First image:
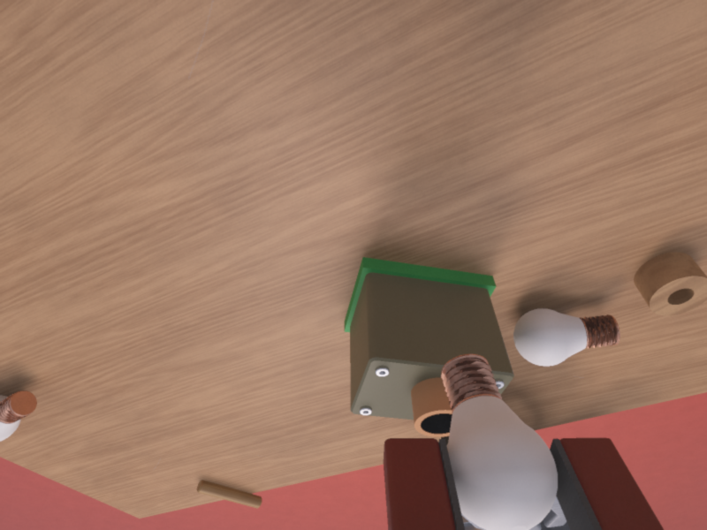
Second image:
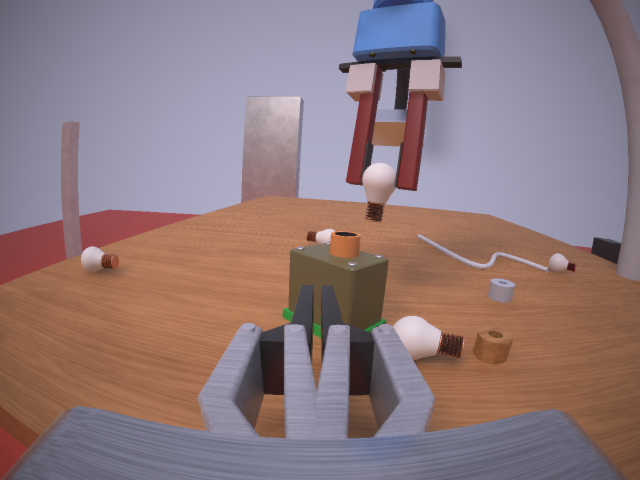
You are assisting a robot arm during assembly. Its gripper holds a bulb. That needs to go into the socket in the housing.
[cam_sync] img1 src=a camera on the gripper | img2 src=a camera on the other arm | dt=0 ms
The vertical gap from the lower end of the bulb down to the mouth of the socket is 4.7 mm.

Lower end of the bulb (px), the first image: (464, 368)
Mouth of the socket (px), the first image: (441, 424)
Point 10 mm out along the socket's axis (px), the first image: (445, 451)
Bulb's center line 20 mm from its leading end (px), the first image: (485, 432)
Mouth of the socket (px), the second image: (345, 234)
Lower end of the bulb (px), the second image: (373, 220)
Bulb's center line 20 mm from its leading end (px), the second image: (377, 193)
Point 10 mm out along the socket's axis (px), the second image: (347, 218)
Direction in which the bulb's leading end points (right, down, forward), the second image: [-0.15, 0.97, 0.21]
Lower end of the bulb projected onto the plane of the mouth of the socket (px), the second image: (372, 226)
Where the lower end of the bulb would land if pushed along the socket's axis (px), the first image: (461, 354)
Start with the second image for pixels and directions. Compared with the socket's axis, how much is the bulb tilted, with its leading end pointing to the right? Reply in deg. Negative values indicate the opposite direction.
-5.1
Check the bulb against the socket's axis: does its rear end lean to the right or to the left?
Right
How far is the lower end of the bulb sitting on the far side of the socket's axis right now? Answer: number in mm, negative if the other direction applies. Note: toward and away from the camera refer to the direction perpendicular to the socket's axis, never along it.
36.3
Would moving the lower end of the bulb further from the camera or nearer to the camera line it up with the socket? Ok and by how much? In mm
36.3 mm nearer
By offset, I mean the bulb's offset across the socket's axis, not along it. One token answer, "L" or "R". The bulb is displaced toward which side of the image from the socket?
R
